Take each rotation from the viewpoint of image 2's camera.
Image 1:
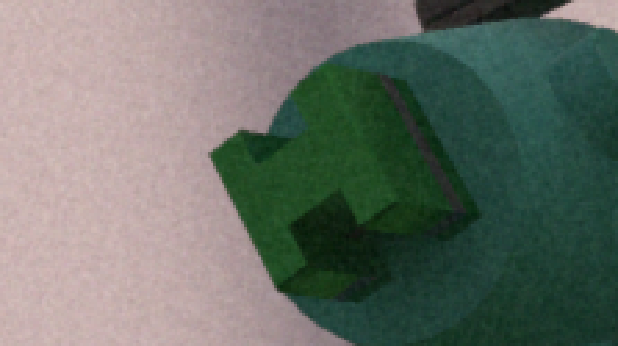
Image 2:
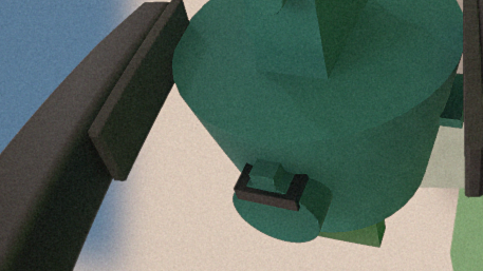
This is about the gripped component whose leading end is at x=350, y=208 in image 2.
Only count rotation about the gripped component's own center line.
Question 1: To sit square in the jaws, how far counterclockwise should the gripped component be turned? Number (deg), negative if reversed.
+9

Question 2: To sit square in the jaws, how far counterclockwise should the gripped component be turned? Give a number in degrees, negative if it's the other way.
+9
